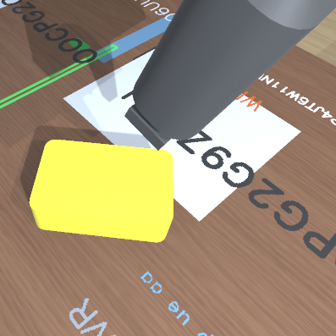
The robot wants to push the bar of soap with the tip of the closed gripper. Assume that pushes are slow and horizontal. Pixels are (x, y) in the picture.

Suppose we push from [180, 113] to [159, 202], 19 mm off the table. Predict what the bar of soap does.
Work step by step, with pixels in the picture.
In the picture, it goes mostly down.
The center of mass is at [104, 189]. Projected to the push's height, it's at [104, 182].
The push's line passes right of the center of mass.
Pushing down, right of the center of mass, turns it clockwise.
Answer: It slides, and turns clockwise by about 30° (seen from above).
